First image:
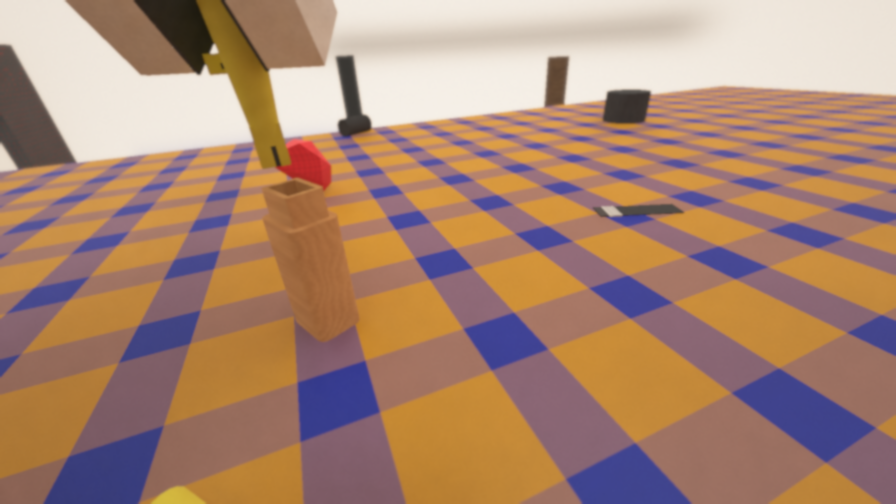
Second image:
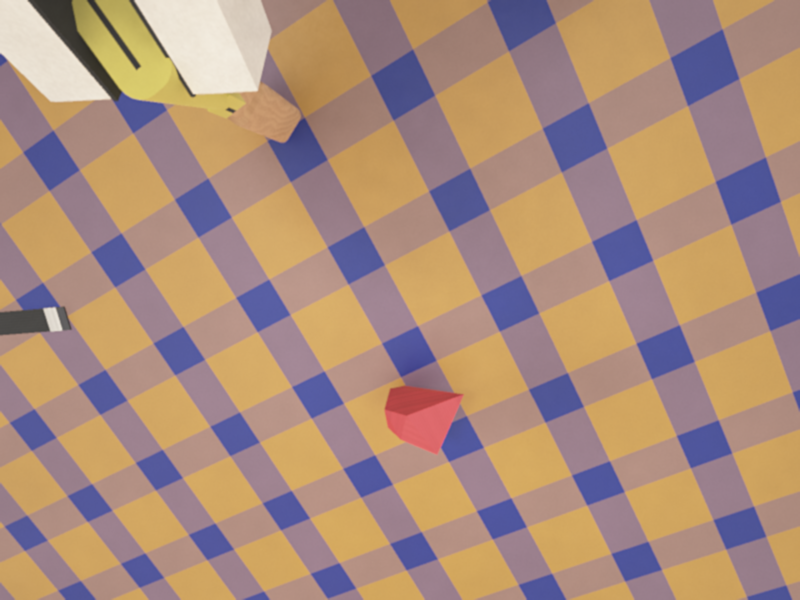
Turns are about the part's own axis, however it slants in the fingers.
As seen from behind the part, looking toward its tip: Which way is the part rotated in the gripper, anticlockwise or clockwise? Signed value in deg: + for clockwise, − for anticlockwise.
-31
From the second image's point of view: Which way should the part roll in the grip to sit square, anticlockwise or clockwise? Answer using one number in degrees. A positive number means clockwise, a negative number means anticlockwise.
+31
